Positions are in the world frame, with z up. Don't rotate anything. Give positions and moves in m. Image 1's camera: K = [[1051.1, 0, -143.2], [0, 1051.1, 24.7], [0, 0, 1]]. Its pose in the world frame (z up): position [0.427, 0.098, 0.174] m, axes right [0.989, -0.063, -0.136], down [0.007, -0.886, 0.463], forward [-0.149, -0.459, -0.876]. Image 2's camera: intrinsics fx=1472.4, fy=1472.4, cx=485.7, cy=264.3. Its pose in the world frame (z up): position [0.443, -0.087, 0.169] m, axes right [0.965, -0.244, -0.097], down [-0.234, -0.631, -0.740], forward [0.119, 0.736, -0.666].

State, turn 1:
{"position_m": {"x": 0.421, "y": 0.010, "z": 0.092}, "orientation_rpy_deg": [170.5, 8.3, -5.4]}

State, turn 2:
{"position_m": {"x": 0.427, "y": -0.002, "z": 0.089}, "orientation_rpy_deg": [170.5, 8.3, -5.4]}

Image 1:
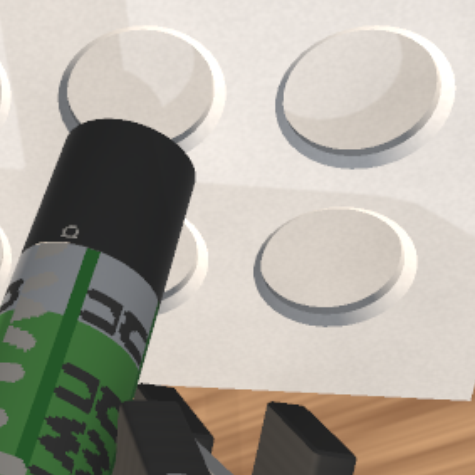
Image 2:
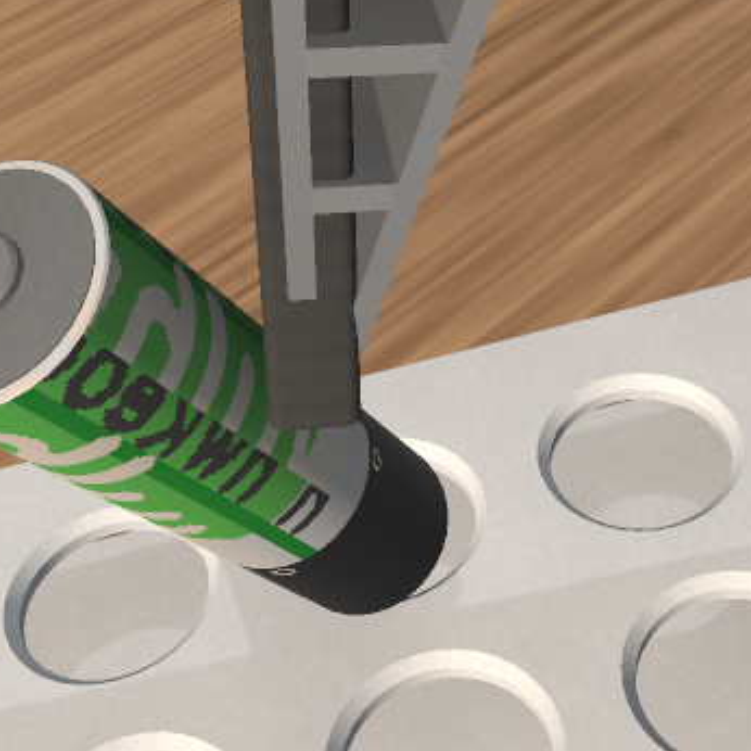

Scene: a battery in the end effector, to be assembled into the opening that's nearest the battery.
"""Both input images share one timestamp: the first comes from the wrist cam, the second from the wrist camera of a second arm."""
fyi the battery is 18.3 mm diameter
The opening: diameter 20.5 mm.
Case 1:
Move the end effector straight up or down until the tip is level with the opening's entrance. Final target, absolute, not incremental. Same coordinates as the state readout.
{"x": 0.427, "y": -0.002, "z": 0.082}

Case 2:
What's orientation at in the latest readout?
[170.5, 8.3, -5.4]
